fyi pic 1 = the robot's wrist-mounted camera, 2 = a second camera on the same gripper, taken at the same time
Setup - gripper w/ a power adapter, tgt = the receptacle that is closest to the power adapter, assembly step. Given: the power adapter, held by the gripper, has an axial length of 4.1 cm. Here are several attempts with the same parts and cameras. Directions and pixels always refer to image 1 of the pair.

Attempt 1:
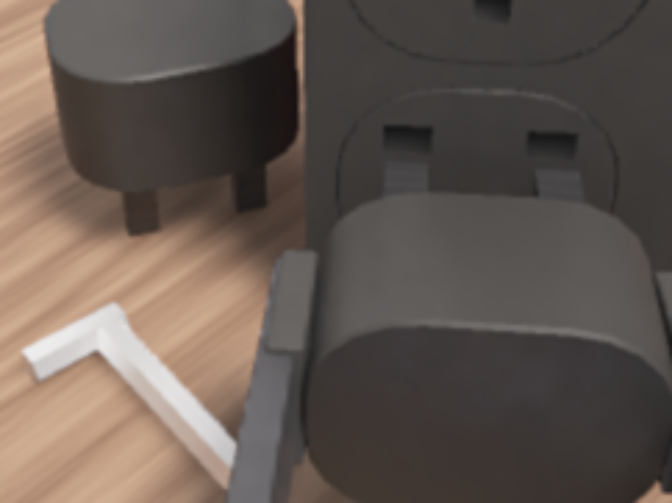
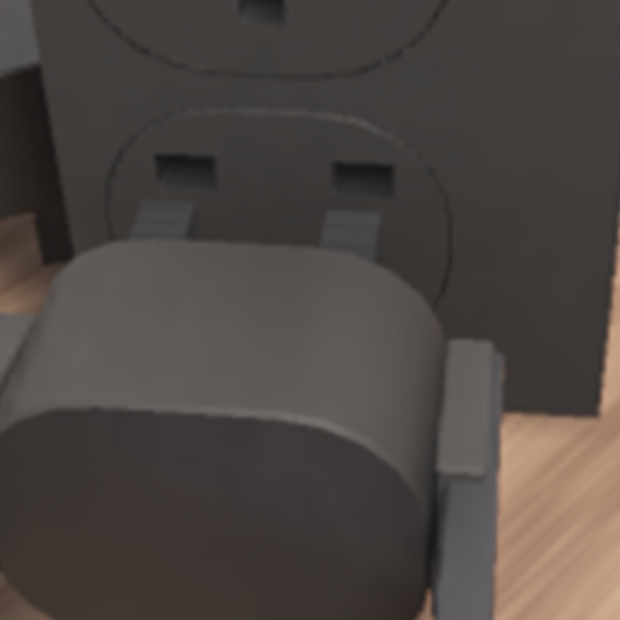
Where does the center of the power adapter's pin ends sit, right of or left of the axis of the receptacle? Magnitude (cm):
0.00 cm
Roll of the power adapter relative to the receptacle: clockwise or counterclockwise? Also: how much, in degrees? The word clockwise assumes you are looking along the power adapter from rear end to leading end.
0.0°
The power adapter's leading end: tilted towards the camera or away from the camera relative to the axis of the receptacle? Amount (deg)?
0.0°
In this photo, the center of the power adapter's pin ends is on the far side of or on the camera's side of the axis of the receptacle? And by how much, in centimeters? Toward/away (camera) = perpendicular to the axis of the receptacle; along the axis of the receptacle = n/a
0.00 cm
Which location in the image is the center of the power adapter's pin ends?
(475, 223)
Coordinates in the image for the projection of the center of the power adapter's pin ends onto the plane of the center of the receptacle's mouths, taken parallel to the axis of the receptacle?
(474, 190)

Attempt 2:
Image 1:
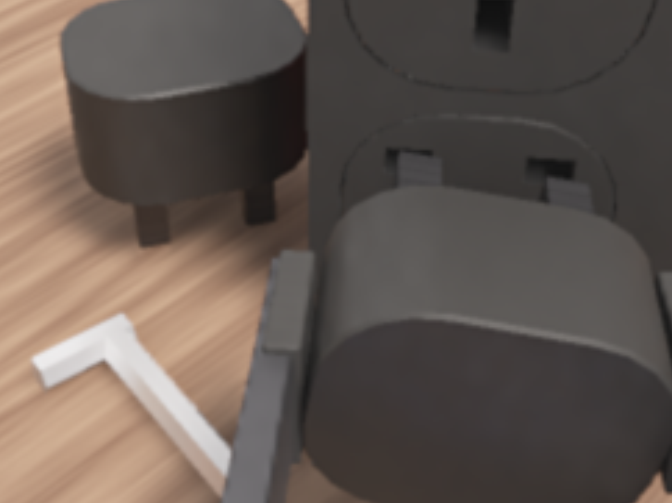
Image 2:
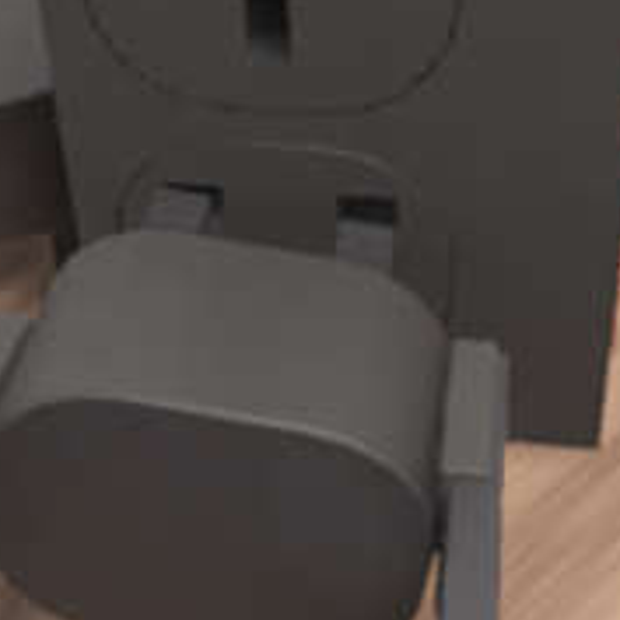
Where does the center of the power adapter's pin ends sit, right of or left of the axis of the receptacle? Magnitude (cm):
0.02 cm right
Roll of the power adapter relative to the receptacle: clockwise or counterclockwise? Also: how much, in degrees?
8.9° clockwise
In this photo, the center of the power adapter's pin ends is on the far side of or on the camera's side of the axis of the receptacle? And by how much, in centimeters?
0.53 cm to the camera's side
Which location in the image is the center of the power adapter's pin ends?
(475, 223)
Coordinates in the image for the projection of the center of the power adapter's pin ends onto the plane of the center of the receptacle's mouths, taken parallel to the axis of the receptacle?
(475, 188)

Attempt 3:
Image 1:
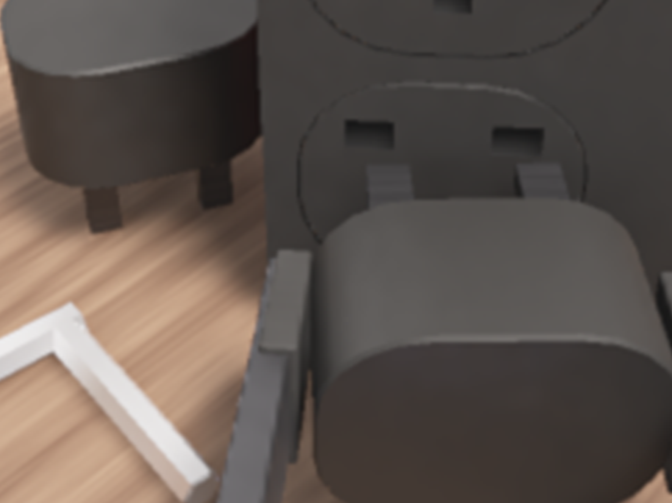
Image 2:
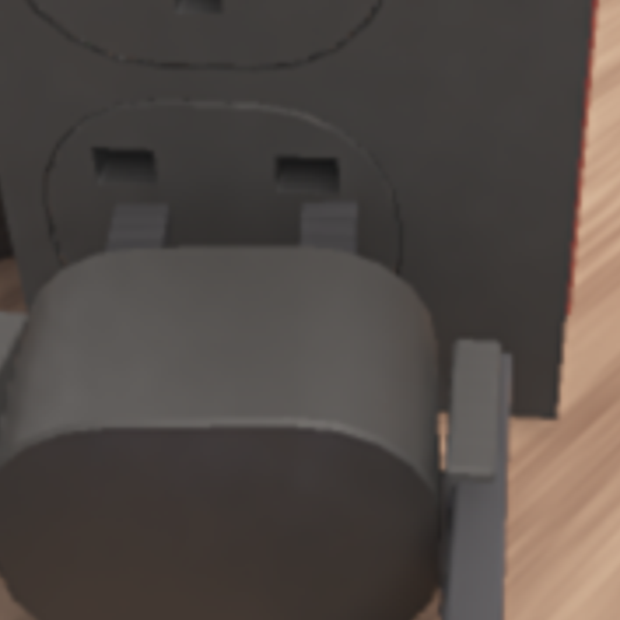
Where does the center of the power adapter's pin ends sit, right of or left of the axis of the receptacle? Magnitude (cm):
0.27 cm right
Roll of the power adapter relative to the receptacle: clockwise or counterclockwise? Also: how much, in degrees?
0.0°
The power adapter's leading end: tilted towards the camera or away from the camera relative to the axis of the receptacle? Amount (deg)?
2.3° towards
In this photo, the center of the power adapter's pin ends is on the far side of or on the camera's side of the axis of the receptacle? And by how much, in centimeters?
0.38 cm to the far side
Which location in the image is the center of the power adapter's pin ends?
(456, 219)
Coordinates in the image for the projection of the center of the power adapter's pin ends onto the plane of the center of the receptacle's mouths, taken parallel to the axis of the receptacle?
(456, 206)

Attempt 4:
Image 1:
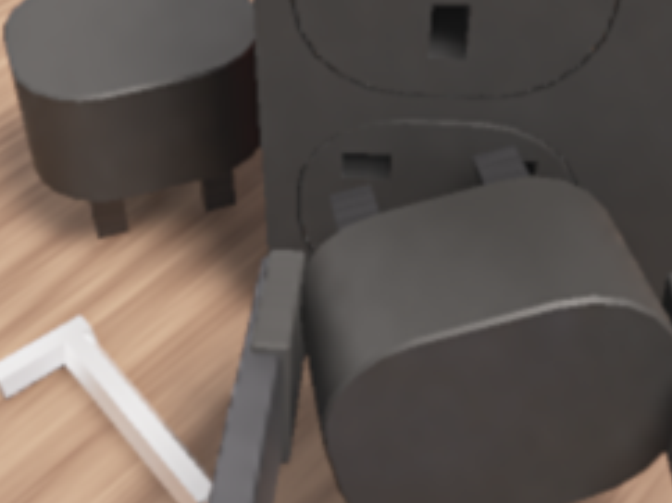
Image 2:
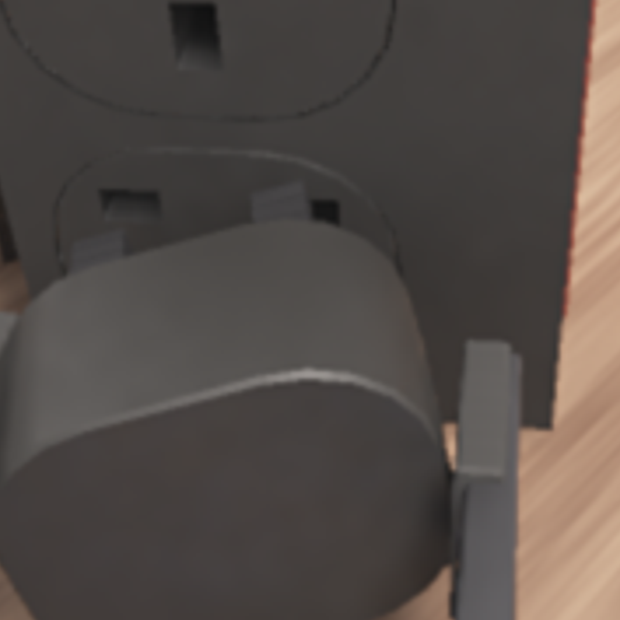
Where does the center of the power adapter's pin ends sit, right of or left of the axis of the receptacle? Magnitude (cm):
0.01 cm left
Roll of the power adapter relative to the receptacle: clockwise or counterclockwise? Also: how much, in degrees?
12.2° counterclockwise
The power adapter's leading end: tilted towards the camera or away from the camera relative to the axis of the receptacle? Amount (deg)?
6.7° away
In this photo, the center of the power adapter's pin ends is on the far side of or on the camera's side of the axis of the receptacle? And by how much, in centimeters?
0.22 cm to the camera's side
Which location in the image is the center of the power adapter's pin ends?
(433, 225)
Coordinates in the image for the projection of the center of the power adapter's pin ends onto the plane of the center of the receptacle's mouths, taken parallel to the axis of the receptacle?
(433, 203)

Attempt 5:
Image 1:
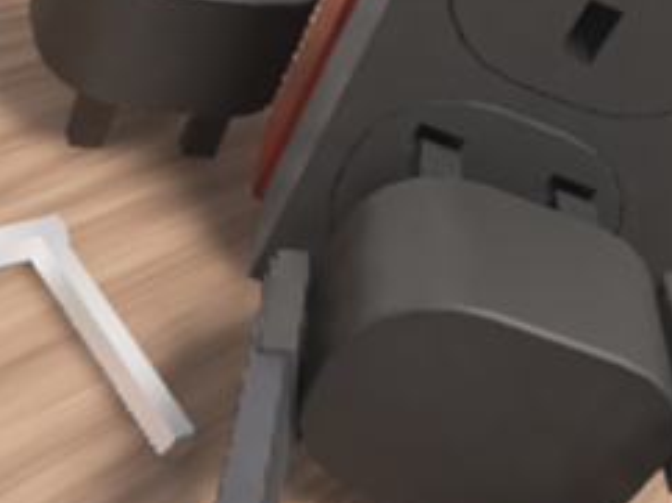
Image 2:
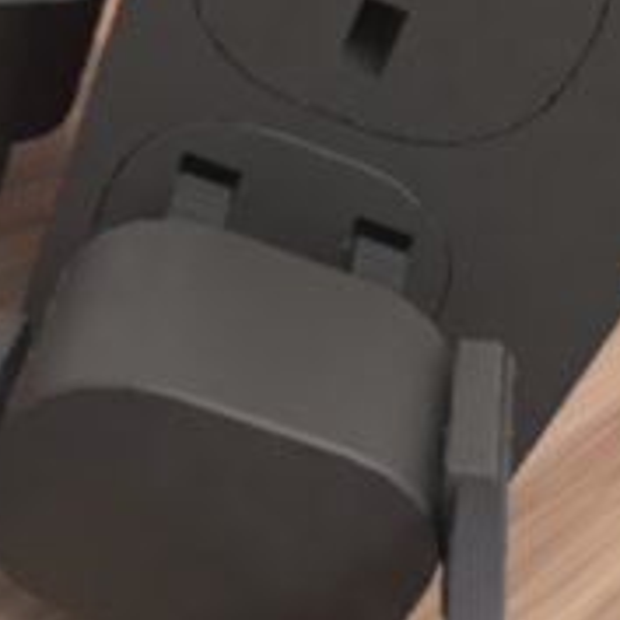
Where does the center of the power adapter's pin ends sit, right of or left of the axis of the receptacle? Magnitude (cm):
0.00 cm
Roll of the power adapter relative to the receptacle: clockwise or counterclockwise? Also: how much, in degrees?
0.0°
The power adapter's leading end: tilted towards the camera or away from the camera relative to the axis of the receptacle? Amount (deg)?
0.3° towards
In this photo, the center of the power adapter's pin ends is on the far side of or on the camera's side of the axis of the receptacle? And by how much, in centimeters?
0.01 cm to the far side
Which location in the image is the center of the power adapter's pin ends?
(473, 223)
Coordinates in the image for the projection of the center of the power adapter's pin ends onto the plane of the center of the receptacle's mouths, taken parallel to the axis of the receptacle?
(472, 213)
